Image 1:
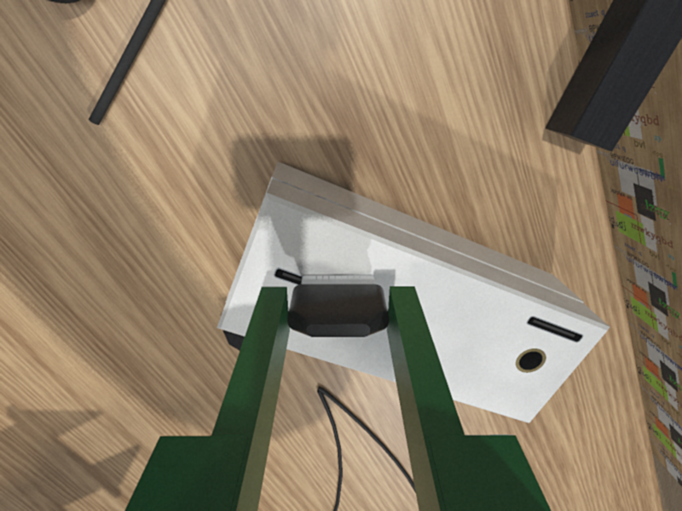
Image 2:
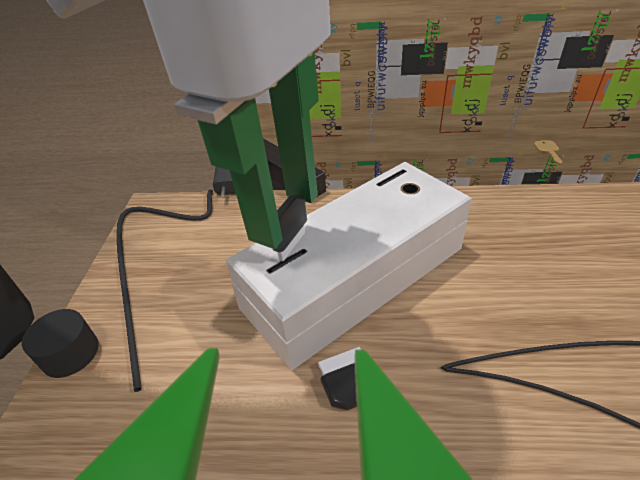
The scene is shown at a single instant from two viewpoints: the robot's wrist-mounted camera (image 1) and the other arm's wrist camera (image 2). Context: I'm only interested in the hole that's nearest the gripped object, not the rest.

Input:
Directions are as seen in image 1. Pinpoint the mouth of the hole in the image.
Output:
[309, 283]
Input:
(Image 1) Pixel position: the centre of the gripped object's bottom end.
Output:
[338, 279]
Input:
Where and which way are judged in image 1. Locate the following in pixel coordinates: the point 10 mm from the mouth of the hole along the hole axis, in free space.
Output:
[309, 295]
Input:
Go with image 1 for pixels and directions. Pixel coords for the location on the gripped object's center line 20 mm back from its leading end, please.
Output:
[338, 304]
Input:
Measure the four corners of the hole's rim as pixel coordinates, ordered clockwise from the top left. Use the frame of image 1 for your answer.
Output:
[277, 267], [344, 291], [340, 299], [273, 276]
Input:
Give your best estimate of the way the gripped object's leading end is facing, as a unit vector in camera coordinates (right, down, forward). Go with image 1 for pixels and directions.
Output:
[-0.01, -0.44, 0.90]
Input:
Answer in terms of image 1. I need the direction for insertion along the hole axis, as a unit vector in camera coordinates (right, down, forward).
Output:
[-0.06, -0.43, 0.90]
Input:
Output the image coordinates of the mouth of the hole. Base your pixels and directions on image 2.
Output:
[287, 260]
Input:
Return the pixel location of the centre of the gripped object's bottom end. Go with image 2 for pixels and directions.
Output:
[292, 245]
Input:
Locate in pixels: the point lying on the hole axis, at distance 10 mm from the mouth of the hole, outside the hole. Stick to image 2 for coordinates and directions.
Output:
[285, 250]
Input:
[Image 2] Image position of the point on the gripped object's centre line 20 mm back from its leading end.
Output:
[288, 225]
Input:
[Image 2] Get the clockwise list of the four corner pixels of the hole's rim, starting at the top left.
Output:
[265, 270], [303, 248], [307, 251], [269, 274]
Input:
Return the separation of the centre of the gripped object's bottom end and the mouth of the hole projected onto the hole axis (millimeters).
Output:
2.3
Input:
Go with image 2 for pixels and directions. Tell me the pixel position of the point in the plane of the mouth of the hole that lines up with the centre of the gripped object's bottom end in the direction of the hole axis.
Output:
[292, 247]
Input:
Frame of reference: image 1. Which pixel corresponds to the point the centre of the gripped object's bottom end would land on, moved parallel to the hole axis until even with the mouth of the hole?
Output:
[338, 277]
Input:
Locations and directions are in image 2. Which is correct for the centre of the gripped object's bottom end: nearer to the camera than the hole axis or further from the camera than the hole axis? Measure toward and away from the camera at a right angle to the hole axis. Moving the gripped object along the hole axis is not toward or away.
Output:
further
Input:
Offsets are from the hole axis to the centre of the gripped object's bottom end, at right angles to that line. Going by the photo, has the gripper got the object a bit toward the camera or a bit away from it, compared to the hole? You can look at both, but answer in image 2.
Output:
A bit away from the camera, 12.1 mm.
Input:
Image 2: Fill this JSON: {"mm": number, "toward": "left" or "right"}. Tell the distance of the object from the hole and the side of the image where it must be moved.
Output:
{"mm": 5.2, "toward": "left"}
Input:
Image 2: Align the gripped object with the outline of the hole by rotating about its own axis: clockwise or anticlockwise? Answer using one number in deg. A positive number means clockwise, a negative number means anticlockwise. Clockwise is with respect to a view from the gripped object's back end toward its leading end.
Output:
23
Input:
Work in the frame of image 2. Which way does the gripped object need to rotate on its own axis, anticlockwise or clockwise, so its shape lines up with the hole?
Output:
clockwise
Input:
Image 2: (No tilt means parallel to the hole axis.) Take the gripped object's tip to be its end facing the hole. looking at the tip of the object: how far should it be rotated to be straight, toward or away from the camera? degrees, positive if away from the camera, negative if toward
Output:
-3°
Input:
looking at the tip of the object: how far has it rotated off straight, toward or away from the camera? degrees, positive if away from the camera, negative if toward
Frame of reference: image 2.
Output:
+3°
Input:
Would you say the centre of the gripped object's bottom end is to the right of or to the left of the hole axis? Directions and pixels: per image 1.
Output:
right
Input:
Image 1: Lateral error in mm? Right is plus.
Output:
12.9 mm
